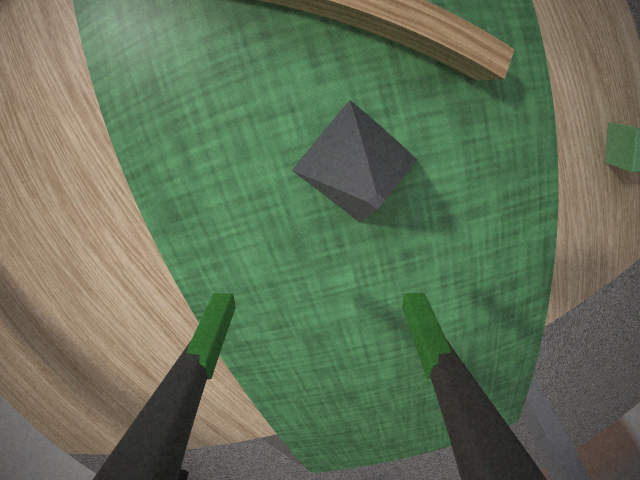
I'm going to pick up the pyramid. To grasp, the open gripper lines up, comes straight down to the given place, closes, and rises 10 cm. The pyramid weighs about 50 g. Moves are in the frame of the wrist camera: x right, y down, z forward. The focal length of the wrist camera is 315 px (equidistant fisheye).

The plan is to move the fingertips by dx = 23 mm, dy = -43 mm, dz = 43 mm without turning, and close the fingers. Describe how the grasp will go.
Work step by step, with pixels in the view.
Open fingertips: [300, 201] and [423, 202]
Their height above the table: 13 mm
Way in: clear.
The fingers overlap it by 26 mm from their tips.
They meet a corner or a slope.
That's too steep for friction to hold.
Answer: It slips out as the fingers close.

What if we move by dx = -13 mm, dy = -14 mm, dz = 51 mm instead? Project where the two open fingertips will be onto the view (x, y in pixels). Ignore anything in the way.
[236, 257] and [354, 257]

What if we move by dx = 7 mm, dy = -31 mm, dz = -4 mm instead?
[249, 219] and [424, 220]

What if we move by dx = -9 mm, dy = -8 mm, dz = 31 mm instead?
[232, 272] and [367, 272]

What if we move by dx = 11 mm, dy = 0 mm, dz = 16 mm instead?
[270, 294] and [418, 293]
